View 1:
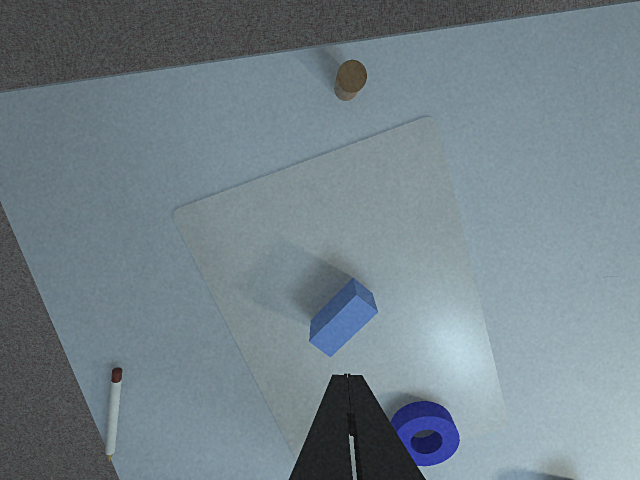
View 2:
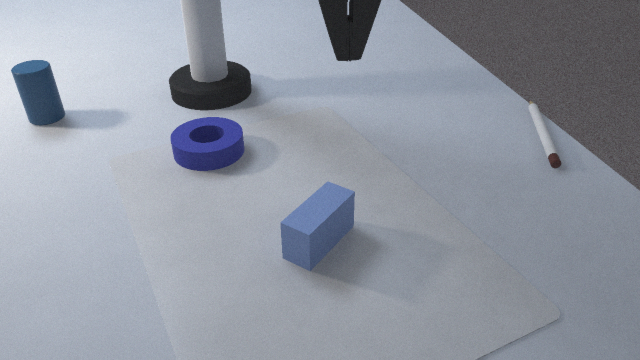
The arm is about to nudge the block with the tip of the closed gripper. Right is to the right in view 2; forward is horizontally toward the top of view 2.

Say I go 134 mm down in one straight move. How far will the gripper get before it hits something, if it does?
All the way
